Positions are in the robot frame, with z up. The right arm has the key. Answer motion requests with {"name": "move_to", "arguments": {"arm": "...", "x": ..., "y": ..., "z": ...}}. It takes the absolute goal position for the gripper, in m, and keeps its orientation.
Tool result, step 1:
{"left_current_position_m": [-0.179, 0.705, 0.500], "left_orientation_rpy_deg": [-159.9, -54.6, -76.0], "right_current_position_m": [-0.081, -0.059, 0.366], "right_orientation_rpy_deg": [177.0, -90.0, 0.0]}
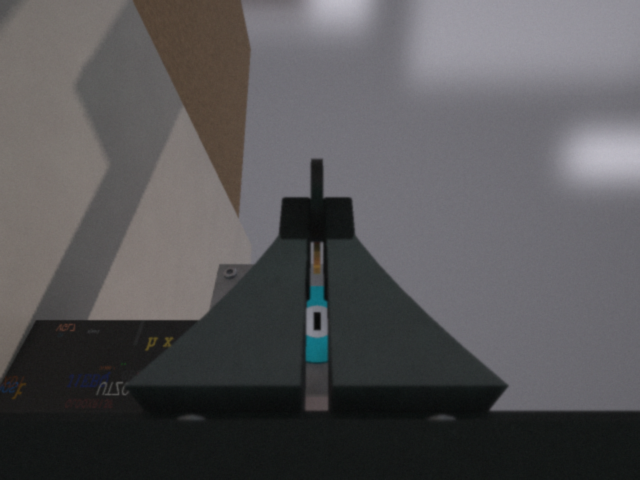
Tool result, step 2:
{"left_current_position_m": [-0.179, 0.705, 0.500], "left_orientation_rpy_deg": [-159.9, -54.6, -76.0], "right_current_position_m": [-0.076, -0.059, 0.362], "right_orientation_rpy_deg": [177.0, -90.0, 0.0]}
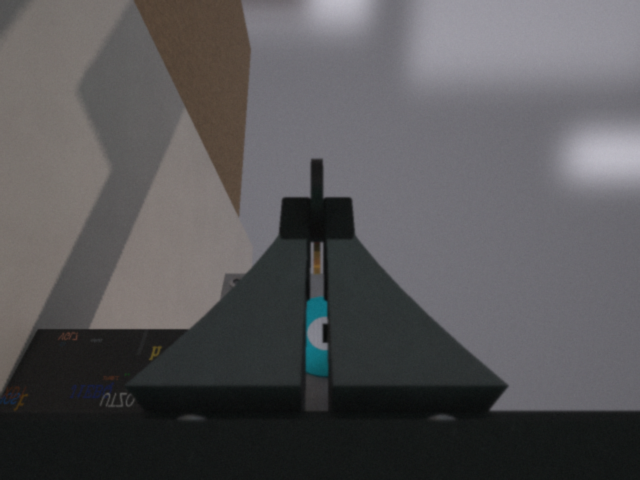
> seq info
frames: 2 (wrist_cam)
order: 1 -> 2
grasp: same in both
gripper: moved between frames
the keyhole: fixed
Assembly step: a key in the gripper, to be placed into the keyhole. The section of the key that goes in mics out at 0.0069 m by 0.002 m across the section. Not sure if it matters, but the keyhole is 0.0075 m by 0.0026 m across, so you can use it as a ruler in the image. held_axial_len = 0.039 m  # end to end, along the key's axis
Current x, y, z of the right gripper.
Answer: [-0.076, -0.059, 0.362]
